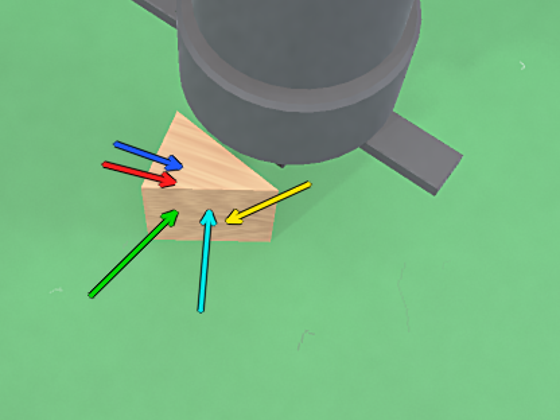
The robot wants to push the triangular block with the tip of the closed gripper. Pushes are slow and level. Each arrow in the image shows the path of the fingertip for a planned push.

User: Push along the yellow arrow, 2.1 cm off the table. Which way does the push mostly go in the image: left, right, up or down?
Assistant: left

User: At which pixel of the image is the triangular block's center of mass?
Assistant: (199, 191)

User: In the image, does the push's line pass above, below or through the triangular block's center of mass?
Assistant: Below it

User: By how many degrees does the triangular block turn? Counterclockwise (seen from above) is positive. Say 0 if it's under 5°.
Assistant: -53
